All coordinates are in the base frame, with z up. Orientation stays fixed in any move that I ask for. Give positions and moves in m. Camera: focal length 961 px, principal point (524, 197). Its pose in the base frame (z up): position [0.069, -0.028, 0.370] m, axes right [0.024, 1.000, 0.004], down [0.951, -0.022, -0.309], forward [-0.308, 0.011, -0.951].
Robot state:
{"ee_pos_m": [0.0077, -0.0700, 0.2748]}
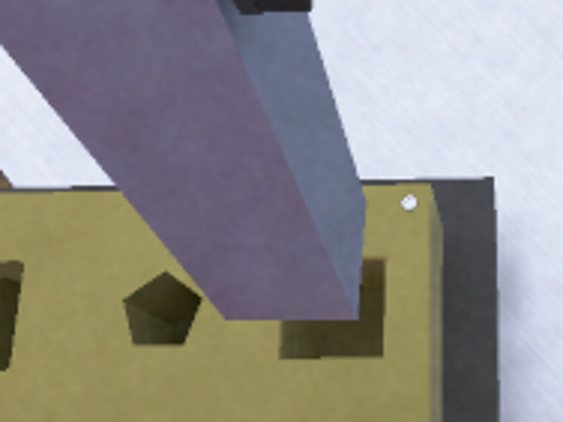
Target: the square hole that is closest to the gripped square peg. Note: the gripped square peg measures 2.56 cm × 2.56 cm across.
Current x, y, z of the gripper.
[0.0077, -0.0700, 0.2748]

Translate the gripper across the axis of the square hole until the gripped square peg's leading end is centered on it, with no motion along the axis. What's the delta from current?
[-0.0021, -0.0037, 0.0000]

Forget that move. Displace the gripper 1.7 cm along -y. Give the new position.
[0.0077, -0.0870, 0.2748]
